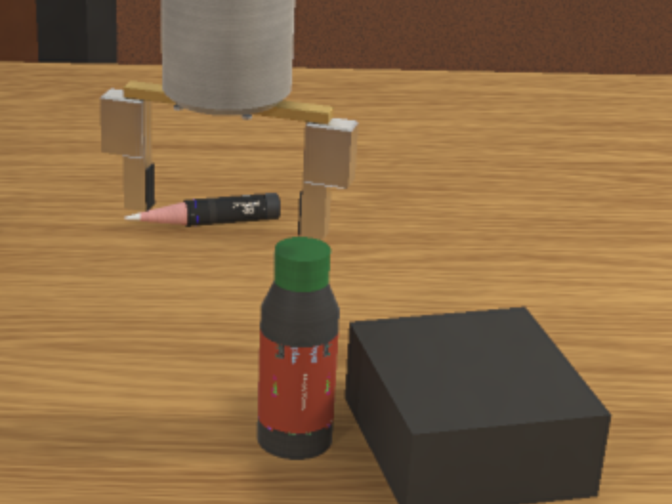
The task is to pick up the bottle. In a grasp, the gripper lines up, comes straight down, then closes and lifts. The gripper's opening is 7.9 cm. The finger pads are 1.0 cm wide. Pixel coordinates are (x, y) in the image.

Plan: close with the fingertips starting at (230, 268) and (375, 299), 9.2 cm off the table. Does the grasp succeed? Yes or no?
Yes
